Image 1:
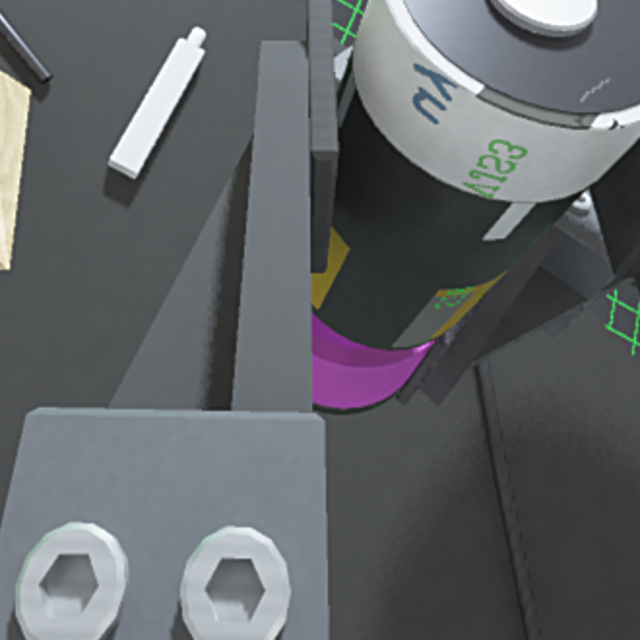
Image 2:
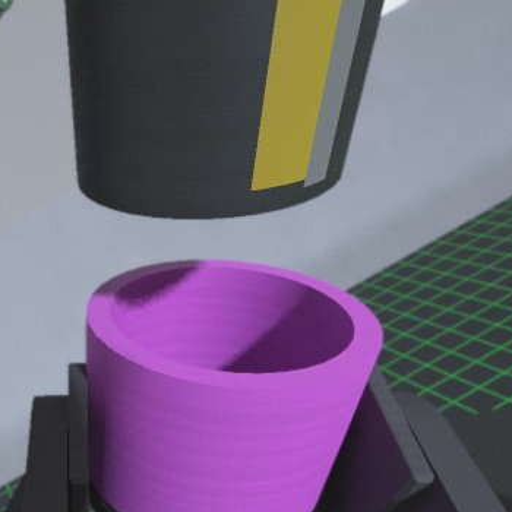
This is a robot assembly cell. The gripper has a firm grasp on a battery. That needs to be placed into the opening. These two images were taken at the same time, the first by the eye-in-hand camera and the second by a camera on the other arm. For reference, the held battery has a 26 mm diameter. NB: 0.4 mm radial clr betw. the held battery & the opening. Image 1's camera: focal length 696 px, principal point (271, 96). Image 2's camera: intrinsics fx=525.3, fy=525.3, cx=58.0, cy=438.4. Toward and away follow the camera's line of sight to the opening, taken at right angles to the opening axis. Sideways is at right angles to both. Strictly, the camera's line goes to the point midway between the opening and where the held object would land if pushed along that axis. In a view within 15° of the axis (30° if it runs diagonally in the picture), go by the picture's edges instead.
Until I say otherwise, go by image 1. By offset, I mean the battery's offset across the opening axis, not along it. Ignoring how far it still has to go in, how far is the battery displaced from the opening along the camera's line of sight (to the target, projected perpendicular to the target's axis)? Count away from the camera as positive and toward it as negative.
-4 mm

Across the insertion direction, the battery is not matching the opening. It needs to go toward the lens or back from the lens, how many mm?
Back from the lens, 4 mm.

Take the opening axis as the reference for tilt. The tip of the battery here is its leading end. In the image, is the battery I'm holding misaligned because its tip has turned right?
No

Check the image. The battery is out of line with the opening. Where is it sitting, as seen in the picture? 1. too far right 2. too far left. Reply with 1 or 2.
1

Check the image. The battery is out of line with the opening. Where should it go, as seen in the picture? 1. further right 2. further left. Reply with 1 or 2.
2

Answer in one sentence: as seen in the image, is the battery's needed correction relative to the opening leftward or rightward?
Its needed correction is leftward.
